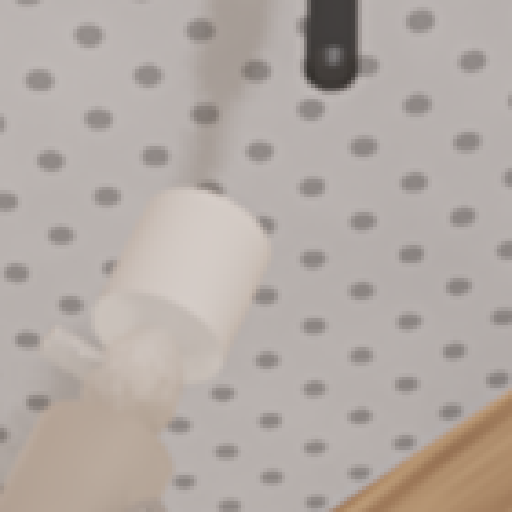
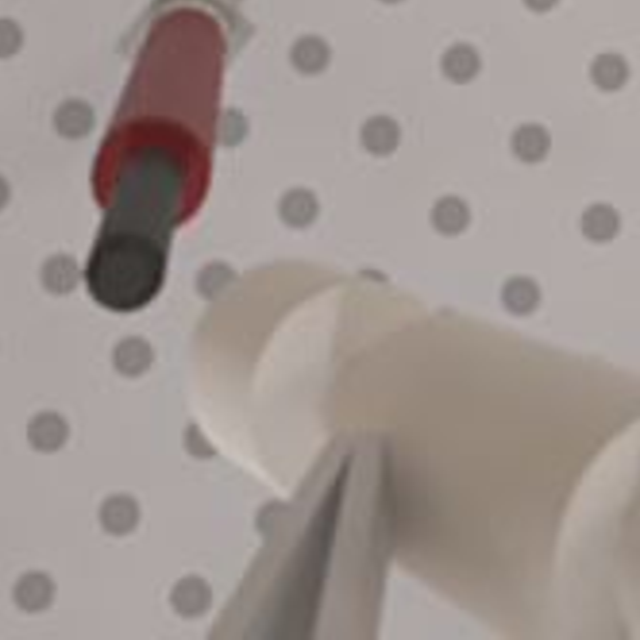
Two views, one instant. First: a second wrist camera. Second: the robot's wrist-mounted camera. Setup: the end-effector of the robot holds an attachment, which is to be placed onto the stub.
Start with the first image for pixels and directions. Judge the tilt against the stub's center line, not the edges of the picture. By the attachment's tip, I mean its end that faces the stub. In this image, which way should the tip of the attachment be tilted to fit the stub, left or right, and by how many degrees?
Left, 16 degrees
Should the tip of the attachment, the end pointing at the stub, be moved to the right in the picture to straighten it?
No
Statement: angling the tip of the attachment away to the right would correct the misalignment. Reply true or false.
false
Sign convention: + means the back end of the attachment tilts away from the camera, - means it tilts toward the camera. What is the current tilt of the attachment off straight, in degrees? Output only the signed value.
+8
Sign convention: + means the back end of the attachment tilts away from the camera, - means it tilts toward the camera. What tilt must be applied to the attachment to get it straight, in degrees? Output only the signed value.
-8
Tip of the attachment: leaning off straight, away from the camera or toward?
Toward
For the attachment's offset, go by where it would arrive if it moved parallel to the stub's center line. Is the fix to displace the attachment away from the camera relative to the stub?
No
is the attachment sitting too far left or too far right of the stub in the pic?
too far left
